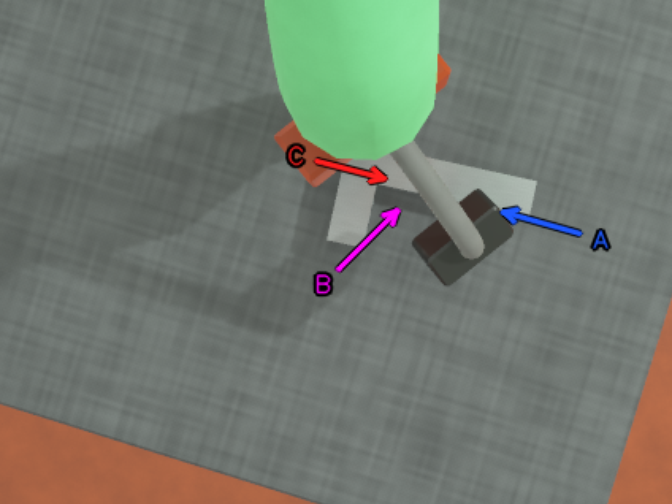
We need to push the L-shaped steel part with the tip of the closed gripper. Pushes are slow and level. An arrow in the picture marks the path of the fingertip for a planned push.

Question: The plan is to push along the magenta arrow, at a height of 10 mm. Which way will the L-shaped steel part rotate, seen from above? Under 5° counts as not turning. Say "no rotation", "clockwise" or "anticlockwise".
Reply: no rotation
